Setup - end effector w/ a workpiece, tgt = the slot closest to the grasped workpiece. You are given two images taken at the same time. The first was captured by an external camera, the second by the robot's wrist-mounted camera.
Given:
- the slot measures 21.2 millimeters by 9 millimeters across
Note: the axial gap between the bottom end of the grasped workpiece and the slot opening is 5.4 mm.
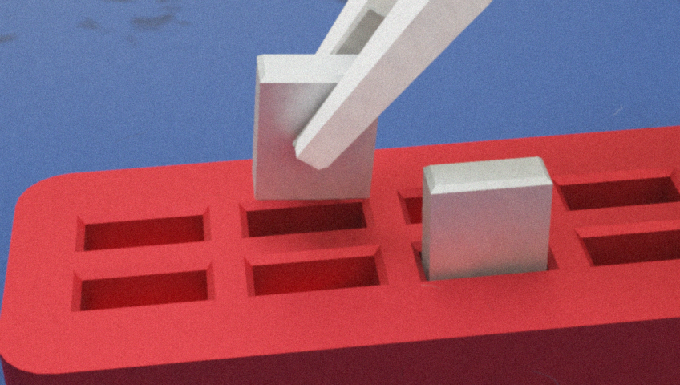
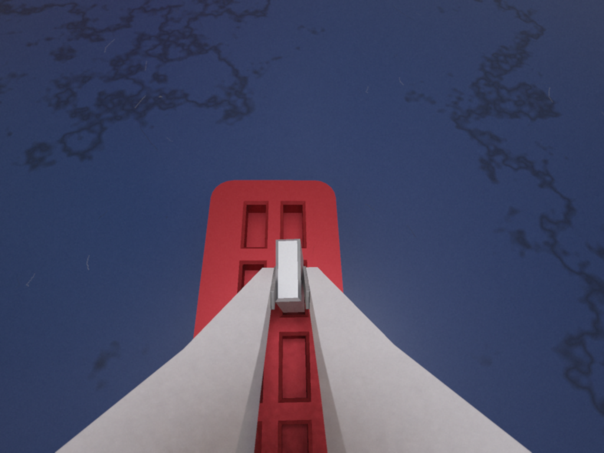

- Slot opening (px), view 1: (306, 214)
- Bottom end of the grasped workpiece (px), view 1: (310, 189)
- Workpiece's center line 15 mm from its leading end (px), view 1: (315, 120)
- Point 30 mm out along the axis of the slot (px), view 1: (300, 67)
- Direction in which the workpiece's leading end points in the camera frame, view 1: [-0.07, 0.79, 0.61]
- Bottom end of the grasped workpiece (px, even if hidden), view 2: (293, 285)
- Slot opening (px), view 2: (293, 287)
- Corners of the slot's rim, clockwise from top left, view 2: (282, 262), (304, 262), (305, 314), (282, 314)
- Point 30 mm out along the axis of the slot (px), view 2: (294, 261)
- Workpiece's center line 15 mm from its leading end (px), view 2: (290, 276)
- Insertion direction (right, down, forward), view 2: [-0.03, 0.45, 0.89]
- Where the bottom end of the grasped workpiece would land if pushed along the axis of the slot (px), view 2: (293, 289)
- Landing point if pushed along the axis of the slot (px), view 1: (311, 213)
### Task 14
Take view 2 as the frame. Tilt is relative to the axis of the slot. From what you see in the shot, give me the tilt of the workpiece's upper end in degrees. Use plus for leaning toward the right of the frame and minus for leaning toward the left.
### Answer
-5°
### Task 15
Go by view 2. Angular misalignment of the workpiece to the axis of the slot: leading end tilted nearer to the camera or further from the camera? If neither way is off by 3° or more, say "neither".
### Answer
Further
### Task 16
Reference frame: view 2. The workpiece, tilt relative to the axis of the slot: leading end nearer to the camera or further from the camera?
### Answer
Further
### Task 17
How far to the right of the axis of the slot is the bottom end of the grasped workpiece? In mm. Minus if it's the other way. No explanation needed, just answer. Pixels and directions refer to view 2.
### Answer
0.1
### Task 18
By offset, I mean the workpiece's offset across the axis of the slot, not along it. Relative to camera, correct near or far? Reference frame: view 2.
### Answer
Far
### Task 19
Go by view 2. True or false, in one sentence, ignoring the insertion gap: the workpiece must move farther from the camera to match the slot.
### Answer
True, it must move farther from the camera.
